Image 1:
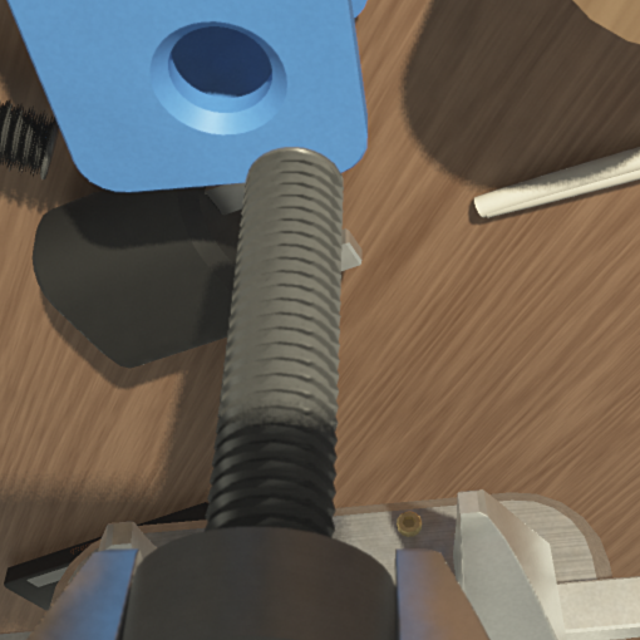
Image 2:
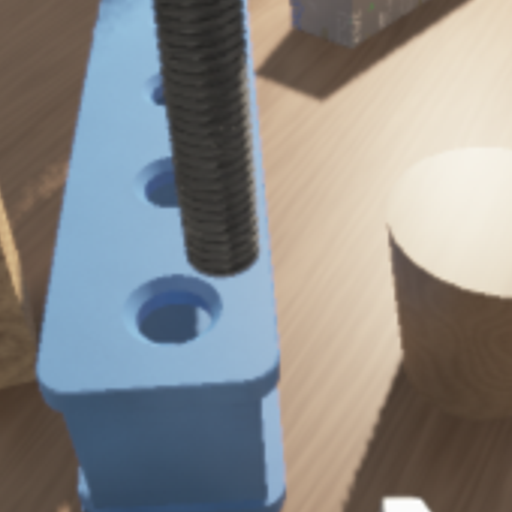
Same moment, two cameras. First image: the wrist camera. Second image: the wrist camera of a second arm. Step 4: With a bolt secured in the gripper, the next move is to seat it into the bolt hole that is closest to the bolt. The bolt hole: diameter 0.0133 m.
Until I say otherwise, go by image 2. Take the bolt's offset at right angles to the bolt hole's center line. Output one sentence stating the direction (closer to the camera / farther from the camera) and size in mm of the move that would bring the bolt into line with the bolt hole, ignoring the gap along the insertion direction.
Move it 5.2 mm farther from the camera.
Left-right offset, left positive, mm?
-9.4 mm
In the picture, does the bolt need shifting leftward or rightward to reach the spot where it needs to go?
It needs shifting leftward.
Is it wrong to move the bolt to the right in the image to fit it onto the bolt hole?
Yes
